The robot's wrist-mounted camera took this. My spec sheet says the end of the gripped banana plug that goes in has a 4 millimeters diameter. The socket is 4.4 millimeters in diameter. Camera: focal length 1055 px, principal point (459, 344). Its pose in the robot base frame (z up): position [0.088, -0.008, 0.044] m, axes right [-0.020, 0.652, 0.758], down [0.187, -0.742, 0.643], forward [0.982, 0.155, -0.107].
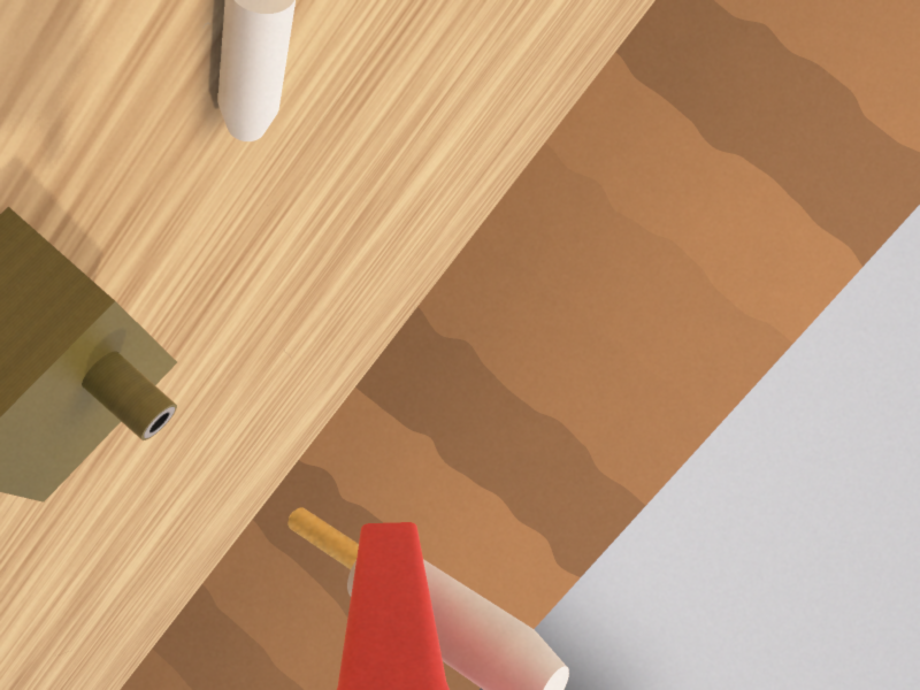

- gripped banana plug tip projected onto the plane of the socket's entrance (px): (181, 416)
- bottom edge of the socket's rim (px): (149, 432)
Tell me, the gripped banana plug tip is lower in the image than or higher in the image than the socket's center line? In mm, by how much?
higher, 3.1 mm
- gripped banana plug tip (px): (294, 516)
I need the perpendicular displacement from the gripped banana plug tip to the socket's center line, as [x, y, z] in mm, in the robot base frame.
[-7.6, -2.6, 0.0]
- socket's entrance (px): (159, 422)
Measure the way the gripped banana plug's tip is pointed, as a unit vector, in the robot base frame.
[0.48, -0.14, -0.86]
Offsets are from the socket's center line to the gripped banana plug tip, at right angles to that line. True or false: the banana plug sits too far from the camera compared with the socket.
True
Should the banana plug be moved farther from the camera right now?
No
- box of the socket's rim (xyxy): [149, 411, 169, 432]
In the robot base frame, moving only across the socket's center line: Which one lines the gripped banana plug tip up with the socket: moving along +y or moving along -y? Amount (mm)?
-y, 2.6 mm
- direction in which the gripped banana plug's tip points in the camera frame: [-0.76, -0.36, 0.54]
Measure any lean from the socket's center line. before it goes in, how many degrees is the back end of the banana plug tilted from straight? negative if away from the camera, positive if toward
+30°
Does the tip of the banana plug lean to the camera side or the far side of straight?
It leans to the far side, by 30°.
